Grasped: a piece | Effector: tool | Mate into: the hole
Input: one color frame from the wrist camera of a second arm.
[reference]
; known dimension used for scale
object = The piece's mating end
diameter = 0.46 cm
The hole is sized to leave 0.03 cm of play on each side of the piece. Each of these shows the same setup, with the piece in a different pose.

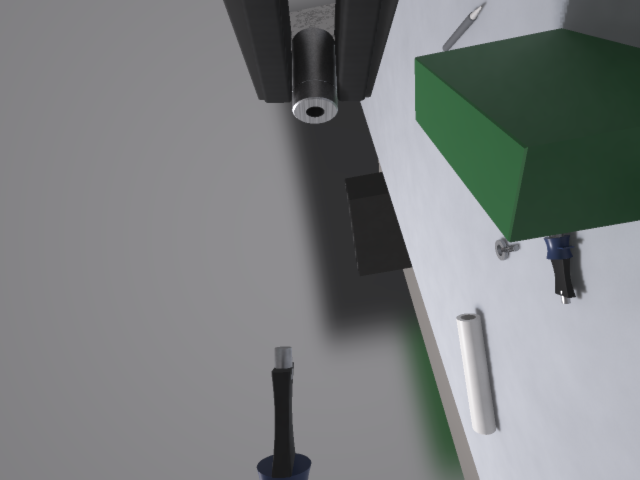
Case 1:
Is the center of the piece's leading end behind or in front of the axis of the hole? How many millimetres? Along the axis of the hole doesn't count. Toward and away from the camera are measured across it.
3.6 mm behind
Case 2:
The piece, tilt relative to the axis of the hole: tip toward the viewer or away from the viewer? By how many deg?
4 degrees toward

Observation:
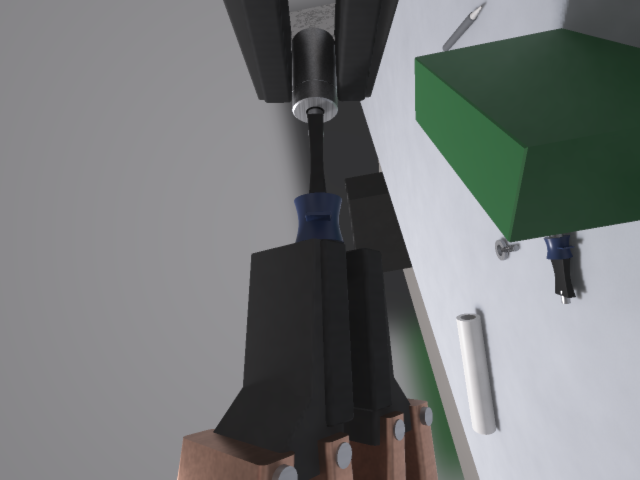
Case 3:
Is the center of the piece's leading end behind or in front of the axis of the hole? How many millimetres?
0.0 mm
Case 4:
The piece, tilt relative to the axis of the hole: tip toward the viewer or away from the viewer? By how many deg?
0 degrees

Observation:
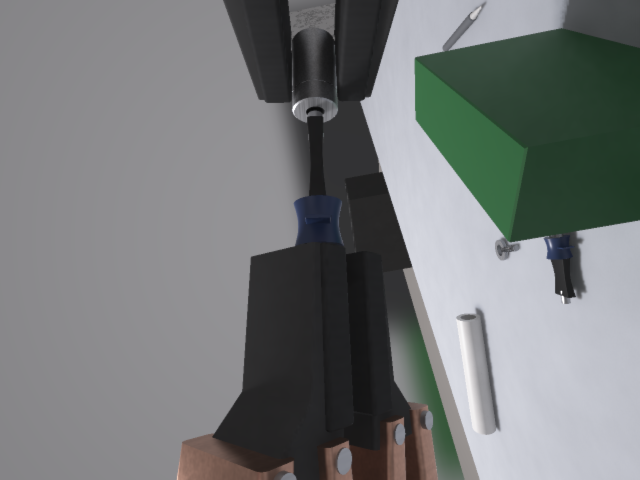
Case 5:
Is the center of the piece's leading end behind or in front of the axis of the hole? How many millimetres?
0.1 mm in front
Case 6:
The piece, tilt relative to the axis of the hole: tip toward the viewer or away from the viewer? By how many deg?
0 degrees

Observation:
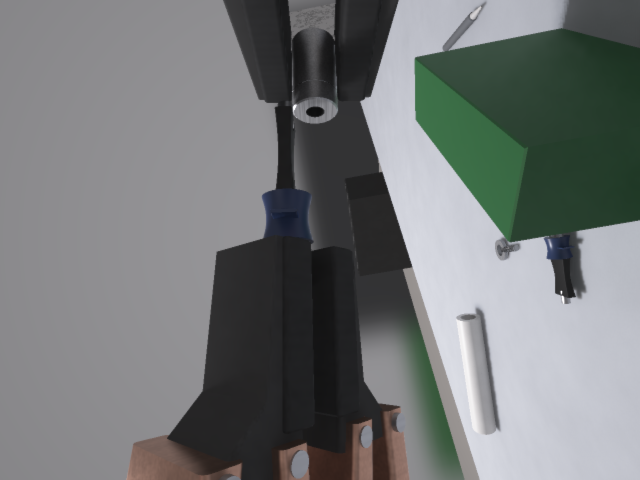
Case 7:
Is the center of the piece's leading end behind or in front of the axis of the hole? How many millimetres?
3.8 mm in front
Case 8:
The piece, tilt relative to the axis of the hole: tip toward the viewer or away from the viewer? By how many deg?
1 degree toward

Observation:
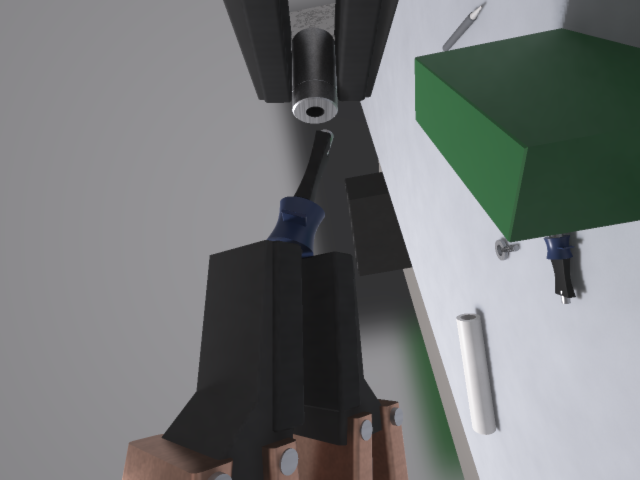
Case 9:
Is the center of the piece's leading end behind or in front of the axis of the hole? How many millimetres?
8.1 mm behind
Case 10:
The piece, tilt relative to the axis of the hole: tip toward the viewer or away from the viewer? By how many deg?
10 degrees away

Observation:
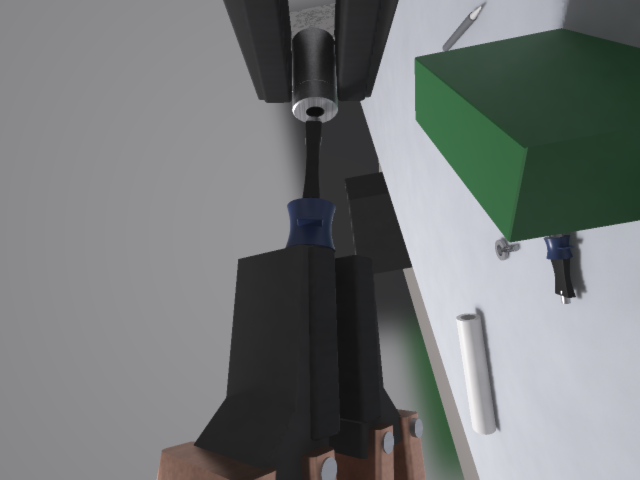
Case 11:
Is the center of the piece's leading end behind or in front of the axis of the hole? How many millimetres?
1.2 mm behind
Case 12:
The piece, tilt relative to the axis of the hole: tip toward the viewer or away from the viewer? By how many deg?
4 degrees away

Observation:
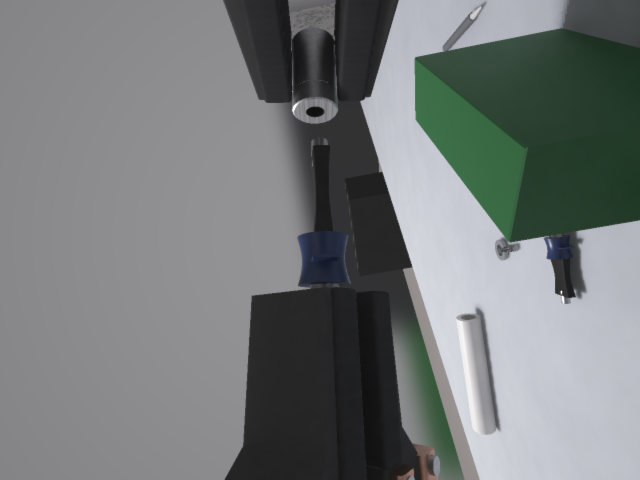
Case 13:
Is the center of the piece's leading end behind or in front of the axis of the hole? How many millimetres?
3.3 mm in front
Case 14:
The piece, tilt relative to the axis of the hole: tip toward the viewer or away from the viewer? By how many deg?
0 degrees

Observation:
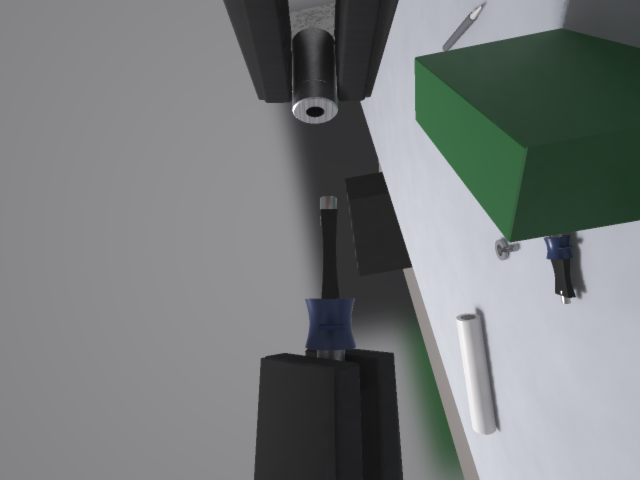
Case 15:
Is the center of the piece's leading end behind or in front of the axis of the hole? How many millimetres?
0.3 mm behind
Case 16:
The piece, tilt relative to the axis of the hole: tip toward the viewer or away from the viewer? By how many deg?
4 degrees toward
